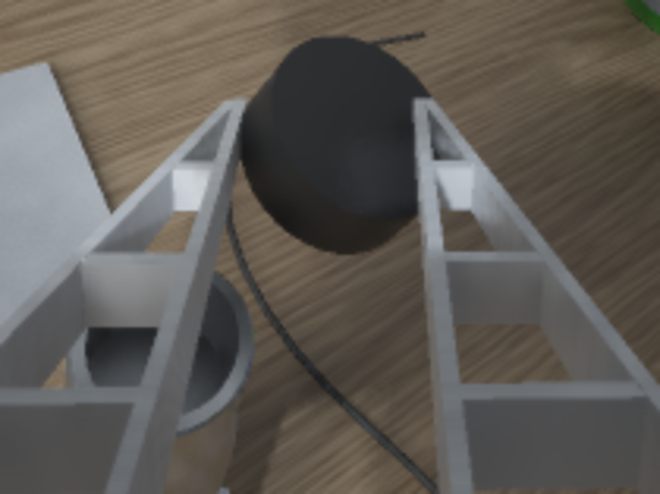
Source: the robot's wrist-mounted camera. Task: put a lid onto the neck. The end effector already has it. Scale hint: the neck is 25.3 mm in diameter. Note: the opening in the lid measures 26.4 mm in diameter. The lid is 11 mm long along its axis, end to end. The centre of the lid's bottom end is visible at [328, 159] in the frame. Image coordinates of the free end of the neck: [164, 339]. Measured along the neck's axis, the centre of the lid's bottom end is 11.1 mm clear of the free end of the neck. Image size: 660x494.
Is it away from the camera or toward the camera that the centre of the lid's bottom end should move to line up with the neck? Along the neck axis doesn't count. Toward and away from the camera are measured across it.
toward
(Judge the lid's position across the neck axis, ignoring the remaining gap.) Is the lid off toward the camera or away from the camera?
away from the camera
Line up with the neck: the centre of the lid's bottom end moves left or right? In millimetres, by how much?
left, 15.6 mm
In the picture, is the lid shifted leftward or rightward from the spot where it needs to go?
It's shifted rightward.
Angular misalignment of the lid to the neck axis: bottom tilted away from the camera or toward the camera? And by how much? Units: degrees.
away, 1 degree
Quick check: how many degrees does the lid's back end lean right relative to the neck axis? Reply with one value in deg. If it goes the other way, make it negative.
17
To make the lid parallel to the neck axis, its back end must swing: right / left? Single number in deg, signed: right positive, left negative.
-17
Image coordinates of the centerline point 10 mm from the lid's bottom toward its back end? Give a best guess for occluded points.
[359, 126]
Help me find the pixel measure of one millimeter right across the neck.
7.3
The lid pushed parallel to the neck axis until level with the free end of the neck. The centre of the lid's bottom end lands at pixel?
[313, 200]
